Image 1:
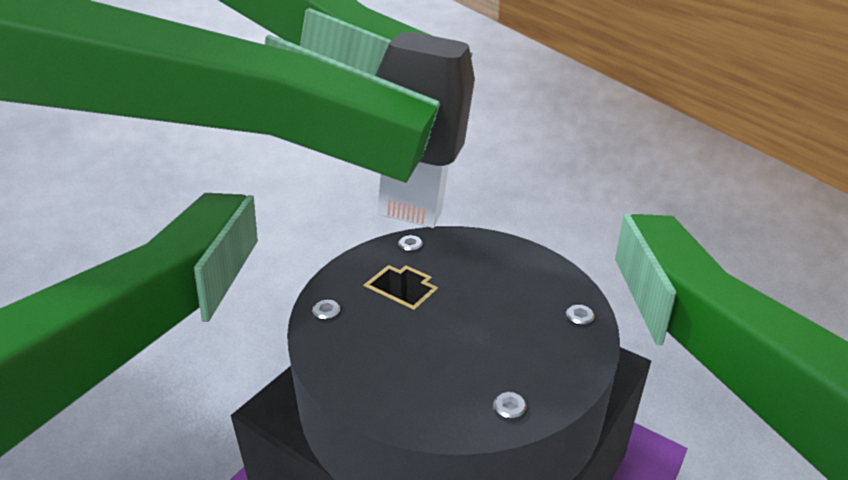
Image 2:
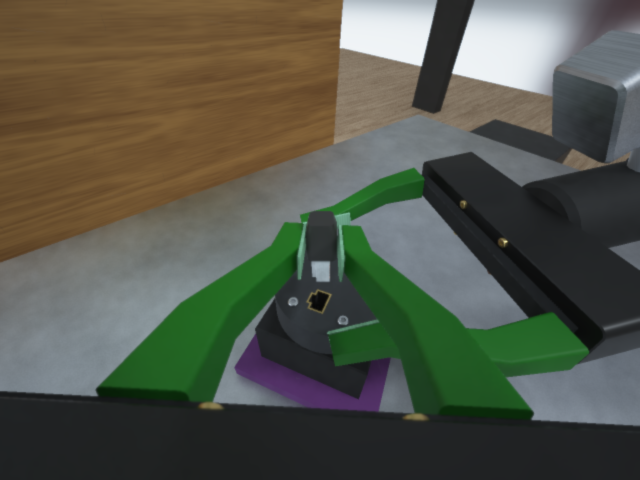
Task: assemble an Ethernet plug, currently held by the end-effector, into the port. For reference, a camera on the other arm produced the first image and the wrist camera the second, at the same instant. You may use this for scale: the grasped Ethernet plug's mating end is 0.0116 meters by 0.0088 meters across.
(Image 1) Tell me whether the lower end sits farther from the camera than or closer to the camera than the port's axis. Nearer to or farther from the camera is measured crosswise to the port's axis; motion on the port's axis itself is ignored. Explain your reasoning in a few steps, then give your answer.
Image 1: lower end at (409, 214), port at (400, 286)
Image 2: lower end at (323, 273), port at (319, 301)
Let g be the gap along the axis, d the offset away from image 1's camera, and s the offset to the right in image 1
s ≈ 2.3 mm
In image 1 it looks 14.4 mm out along the axis: 0.77 g + 0.63 d - 0.01 s = 14.4
In image 2 it looks 1.1 mm across the axis (right is positive): -0.95 d - 0.32 s = 1.1
Solving: g = 20.3 mm, d = -1.9 mm
Answer: Closer

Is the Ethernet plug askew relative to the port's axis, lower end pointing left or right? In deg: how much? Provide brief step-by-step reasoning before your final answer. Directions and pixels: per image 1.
Lower end at (409, 214)
30 mm back along its center line: (427, 67)
If it were straight, that would be at (406, 68)
The difference has a component of 20.6 px right
At about 5.74 px/mm, that's 20.6 / 5.74 = 3.6 mm
Its upper end leans asin(3.6 / 30) = 7° that way, so its lower end points left
Answer: 7° left

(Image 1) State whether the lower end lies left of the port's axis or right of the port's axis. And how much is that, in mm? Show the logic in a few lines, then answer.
Lower end at (409, 214), port at (400, 286)
Gap along the axis ≈ 20.1 mm
Pushed straight in, it lands at (411, 291)
Its miss has a component of 10.6 px right
Scale that way ≈ 4.56 px/mm
Offset = 10.6 / 4.56 = 2.3 mm
Answer: 2.3 mm right

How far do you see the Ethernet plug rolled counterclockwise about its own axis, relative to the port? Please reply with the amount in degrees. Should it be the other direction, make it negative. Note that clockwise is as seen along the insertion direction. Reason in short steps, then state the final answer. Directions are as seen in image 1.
Across its lower end, its midline runs from (382, 207) to (437, 220)
Matched to the port, that would run from (387, 203) to (433, 225)
So it's rolled about 20° counterclockwise
Answer: +20

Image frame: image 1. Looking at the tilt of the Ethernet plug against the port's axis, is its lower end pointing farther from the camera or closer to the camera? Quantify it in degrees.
2° closer

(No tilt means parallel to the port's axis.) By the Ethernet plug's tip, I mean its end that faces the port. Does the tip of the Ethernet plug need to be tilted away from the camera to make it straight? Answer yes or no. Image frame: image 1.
yes
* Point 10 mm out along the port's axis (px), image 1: (399, 249)
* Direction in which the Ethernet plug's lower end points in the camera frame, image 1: [-0.12, 0.84, 0.54]
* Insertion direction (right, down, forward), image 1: [0.00, 0.82, 0.58]
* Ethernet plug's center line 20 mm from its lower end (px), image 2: (322, 243)
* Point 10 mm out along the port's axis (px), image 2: (320, 290)
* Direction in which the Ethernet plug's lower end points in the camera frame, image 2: [0.04, 0.80, 0.60]
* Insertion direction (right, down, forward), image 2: [-0.03, 0.73, 0.68]
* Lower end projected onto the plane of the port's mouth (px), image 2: (321, 297)

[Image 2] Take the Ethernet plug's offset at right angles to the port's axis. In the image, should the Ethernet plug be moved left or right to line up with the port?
Left

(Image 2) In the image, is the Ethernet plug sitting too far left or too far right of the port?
Right

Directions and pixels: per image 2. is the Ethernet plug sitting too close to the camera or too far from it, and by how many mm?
too far from the camera, 2.8 mm

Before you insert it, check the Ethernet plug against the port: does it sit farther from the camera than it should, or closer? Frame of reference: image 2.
Farther
